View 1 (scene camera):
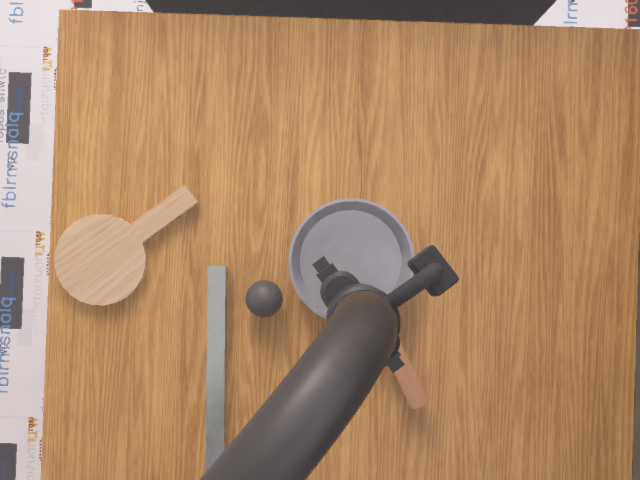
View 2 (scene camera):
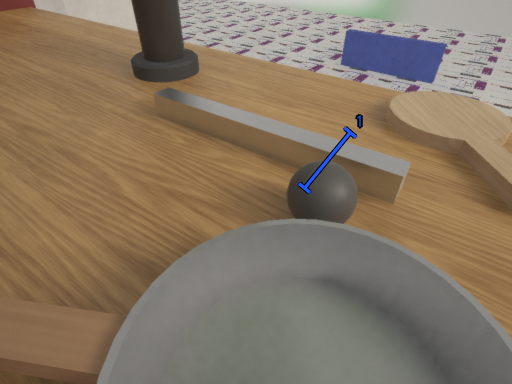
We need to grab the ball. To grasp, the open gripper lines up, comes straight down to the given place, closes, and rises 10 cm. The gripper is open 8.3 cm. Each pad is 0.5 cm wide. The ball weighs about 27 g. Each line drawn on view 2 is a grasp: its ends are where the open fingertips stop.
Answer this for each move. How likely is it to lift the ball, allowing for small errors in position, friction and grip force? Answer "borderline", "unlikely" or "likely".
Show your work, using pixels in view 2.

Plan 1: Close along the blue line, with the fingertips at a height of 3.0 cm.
Open fingertips: (304, 188) and (350, 132)
Way in: a finger hits the ball at (309, 175).
Answer: unlikely
